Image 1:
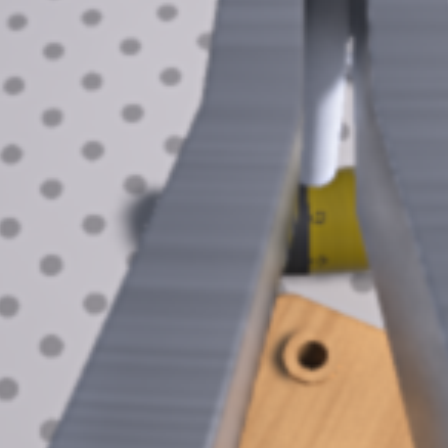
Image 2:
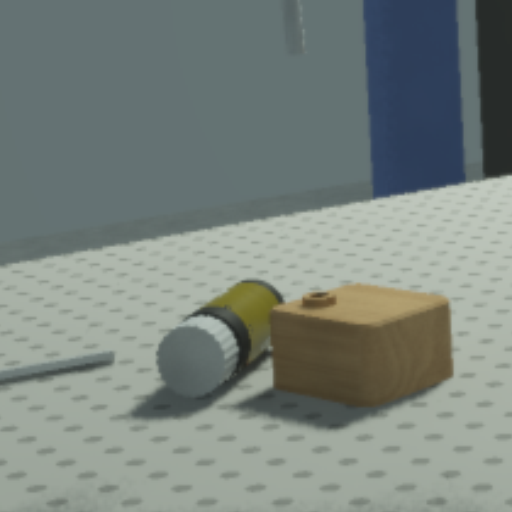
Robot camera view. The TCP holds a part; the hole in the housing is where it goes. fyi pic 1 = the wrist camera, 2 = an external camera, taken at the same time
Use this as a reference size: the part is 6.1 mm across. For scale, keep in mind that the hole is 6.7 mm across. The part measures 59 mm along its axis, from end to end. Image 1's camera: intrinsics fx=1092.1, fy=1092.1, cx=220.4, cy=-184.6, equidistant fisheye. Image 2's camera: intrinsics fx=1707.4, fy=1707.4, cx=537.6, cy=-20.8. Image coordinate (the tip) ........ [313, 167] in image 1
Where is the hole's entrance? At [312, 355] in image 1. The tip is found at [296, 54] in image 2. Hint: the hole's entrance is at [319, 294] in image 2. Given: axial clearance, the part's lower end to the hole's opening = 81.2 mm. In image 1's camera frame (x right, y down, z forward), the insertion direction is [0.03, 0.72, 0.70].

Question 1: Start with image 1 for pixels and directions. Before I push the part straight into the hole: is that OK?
No. Swing the part's tail end 3° closer to the camera, pivoting on its tip. Shift the part 3.7 mm right and 1.8 mm closer to the camera. Then push it straight in.
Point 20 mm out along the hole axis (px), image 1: [317, 324]
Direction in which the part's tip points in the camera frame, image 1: [0.03, 0.75, 0.66]
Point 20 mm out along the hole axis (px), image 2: [316, 235]
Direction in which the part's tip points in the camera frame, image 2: [0.10, 0.99, 0.05]
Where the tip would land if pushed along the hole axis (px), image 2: [309, 297]
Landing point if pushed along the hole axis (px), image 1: [295, 345]
